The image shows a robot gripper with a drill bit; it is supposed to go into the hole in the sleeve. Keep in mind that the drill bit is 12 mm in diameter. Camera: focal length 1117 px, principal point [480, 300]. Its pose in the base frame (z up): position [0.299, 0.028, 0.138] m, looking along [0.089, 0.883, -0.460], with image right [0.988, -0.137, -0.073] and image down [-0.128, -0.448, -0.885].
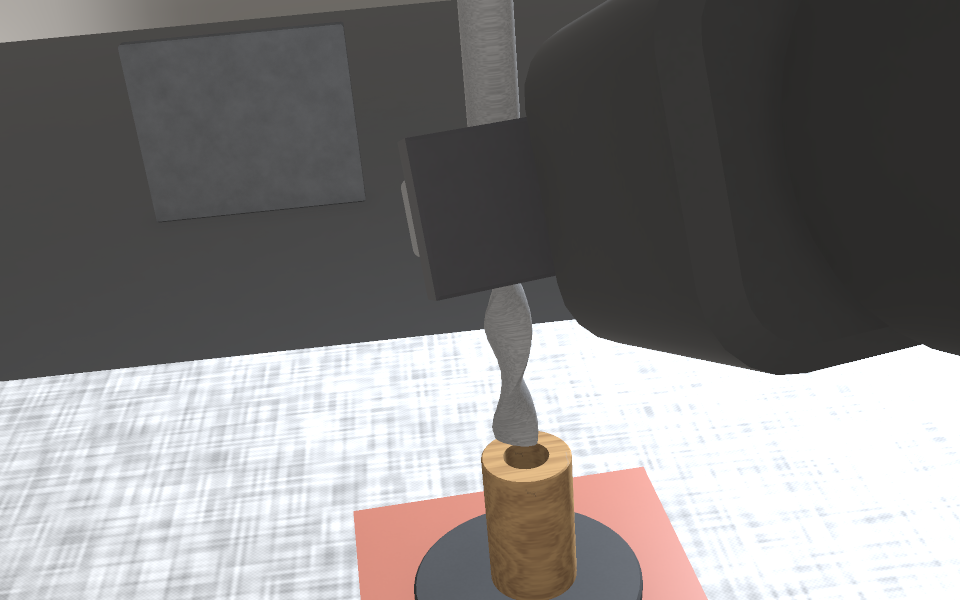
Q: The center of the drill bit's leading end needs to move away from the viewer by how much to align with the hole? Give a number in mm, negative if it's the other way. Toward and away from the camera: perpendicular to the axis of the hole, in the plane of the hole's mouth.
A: 4
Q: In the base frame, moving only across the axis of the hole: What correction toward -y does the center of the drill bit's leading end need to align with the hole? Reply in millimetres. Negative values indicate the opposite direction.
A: -3
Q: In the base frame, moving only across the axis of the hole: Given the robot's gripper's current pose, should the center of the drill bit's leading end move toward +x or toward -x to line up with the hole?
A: +x
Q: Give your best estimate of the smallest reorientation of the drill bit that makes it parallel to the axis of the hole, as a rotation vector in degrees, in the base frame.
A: [0, 0, 0]
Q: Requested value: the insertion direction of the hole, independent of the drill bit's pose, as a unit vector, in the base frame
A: [0.00, 0.00, -1.00]
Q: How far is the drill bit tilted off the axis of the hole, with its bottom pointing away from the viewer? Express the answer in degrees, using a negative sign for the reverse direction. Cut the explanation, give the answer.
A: 0
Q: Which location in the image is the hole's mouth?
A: [526, 455]
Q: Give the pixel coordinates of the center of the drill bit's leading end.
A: [516, 439]
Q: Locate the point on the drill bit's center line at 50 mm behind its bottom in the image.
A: [503, 268]
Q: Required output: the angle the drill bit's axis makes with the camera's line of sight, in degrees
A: 55°
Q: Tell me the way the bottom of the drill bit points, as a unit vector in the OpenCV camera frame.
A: [0.07, 0.88, 0.46]
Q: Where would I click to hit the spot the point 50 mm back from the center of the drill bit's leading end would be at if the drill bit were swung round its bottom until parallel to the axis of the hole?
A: [503, 268]
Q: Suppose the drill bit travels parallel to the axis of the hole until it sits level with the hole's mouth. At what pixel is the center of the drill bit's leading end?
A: [517, 464]
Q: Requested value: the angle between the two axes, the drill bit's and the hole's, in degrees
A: 0°
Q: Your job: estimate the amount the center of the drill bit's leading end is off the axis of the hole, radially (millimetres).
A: 4 mm
